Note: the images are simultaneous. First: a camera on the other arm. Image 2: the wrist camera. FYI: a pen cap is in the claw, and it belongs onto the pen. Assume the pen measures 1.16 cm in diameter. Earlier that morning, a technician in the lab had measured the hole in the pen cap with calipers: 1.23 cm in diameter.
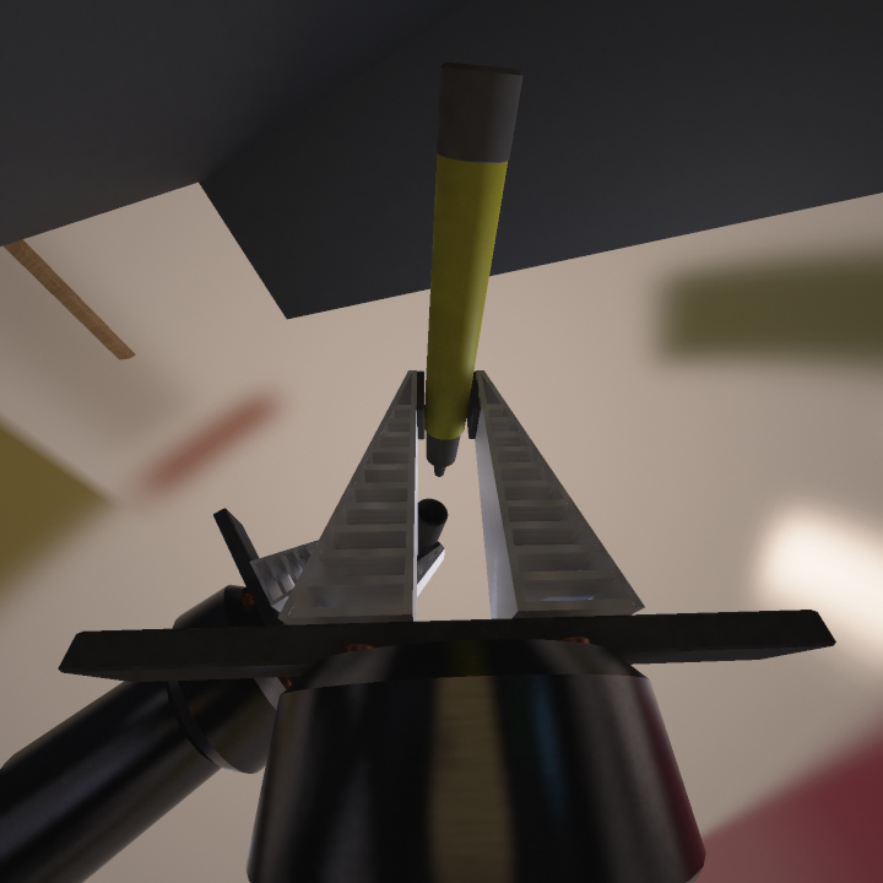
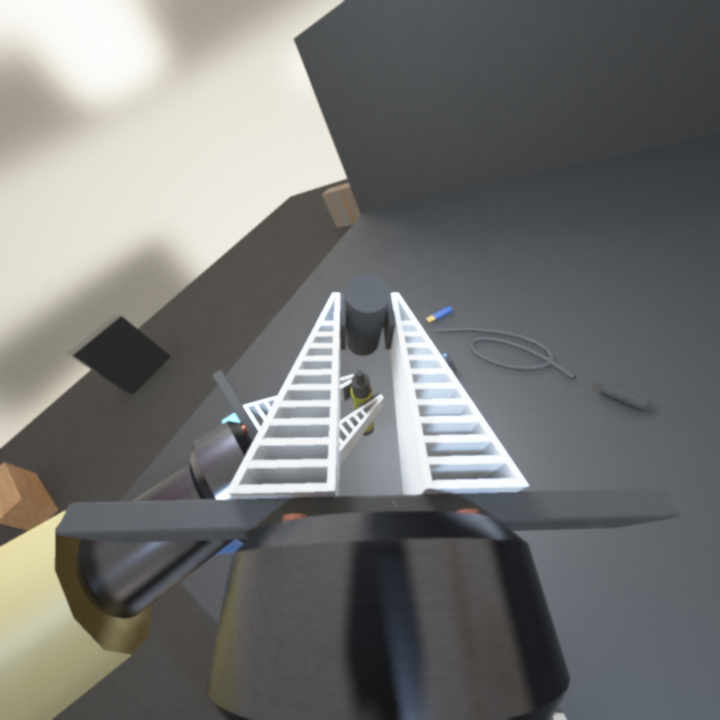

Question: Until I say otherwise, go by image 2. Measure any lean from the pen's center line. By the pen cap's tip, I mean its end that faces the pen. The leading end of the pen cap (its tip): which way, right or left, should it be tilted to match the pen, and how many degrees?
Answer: Right, 4°
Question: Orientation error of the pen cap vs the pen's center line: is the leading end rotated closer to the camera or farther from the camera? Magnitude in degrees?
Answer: Farther, 9°
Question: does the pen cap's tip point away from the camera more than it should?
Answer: yes
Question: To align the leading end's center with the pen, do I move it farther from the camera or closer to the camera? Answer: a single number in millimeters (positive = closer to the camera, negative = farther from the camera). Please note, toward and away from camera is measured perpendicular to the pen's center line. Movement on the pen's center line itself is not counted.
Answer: 1
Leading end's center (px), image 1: [431, 511]
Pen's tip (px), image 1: [439, 473]
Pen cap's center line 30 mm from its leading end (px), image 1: [418, 547]
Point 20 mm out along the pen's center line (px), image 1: [435, 504]
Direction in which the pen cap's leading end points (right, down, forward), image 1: [0.24, -0.70, -0.67]
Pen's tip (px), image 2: [359, 372]
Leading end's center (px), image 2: [362, 341]
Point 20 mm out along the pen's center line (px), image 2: [357, 354]
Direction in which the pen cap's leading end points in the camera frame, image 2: [-0.03, 0.35, 0.94]
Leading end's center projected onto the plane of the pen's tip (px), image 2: [365, 371]
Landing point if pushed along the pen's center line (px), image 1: [435, 467]
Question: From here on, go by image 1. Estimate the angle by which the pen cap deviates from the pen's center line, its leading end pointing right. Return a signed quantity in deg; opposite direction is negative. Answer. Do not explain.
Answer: 9
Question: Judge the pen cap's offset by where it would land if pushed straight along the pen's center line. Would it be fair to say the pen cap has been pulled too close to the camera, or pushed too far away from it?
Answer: pushed
